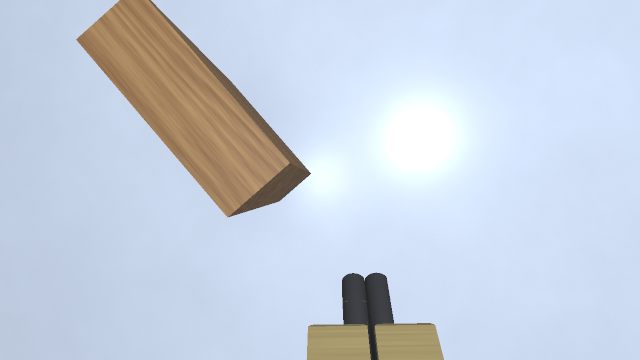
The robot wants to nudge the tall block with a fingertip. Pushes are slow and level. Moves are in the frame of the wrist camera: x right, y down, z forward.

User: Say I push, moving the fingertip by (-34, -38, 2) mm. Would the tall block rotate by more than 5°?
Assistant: No.
